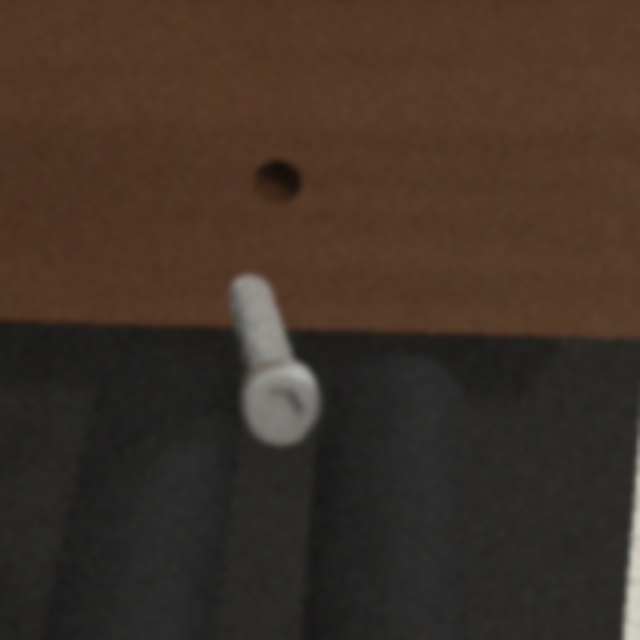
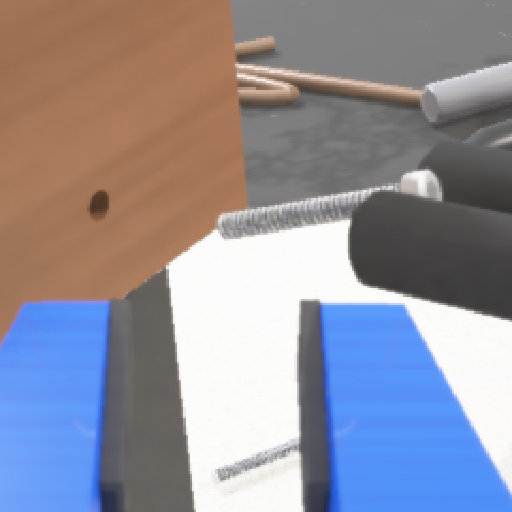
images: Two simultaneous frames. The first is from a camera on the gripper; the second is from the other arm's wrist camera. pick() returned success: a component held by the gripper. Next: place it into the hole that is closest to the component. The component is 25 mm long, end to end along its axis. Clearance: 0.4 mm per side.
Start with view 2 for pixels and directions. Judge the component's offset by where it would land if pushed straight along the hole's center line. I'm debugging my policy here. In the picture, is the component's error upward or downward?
Upward
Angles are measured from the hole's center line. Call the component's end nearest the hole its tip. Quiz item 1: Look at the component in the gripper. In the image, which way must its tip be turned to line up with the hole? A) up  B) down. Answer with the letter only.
A
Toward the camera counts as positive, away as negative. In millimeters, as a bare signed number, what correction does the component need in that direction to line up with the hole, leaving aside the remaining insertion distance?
-1
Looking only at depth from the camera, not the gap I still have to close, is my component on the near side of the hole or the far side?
It's on the near side.
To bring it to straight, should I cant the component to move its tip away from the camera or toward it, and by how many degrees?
Tip toward the camera, 2°
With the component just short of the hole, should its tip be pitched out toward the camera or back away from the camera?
Out toward the camera
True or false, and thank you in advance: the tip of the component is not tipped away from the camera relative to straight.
False
